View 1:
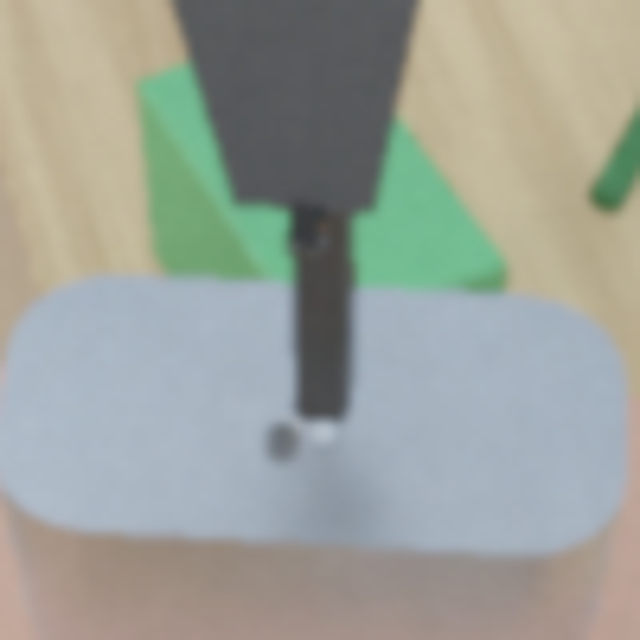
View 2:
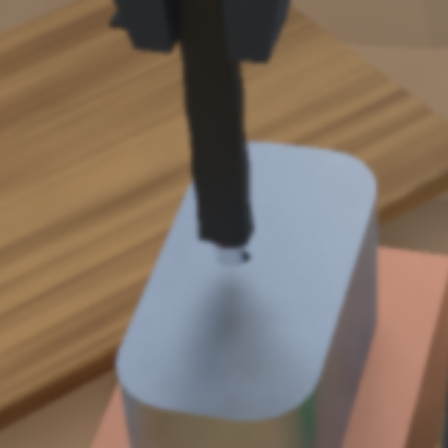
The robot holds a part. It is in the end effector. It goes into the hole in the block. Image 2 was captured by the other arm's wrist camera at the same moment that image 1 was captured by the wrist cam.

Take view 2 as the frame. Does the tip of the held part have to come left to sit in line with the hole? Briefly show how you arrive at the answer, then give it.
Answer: Leading end at [228, 260], hole at [233, 255]
Gap along the axis ≈ 2.2 mm
Pushed straight in, it lands at [229, 273]
Its miss has a component of 5.8 px left
Scale that way ≈ 7.68 px/mm
Offset = 5.8 / 7.68 = 0.8 mm
Final answer: no
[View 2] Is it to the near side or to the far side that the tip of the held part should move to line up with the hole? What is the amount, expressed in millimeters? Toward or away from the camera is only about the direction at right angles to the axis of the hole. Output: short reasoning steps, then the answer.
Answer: View 2: leading end at [228, 260], hole at [233, 255]
View 1: leading end at [324, 422], hole at [282, 439]
Let g be the gap along the axis, d the offset away from view 2's camera, and s the offset to the right in view 2
s ≈ -0.8 mm
In view 2 it looks -0.6 mm out along the axis: 0.73 g + 0.68 d = -0.6
In view 1 it looks 3.4 mm across the axis (right is positive): -0.97 d - 0.24 s = 3.4
Solving: g = 2.3 mm, d = -3.3 mm
Final answer: far side, 3.3 mm
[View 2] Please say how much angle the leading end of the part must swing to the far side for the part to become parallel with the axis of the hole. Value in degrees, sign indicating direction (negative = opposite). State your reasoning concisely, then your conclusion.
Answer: If it were straight, the part would be seen about 47° from end-on
It's seen about 47° from end-on
Its back end leans 47 - 47 = 0°
Final answer: 0
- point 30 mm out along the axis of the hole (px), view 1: [277, 191]
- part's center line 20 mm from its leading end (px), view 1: [323, 262]
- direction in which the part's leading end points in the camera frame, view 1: [0.01, 0.51, 0.86]
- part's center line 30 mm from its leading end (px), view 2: [212, 70]
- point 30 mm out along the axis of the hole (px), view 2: [217, 70]
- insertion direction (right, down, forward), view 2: [0.06, 0.71, 0.70]
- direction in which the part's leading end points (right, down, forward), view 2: [0.06, 0.72, 0.70]
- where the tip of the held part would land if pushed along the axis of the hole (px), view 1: [324, 438]
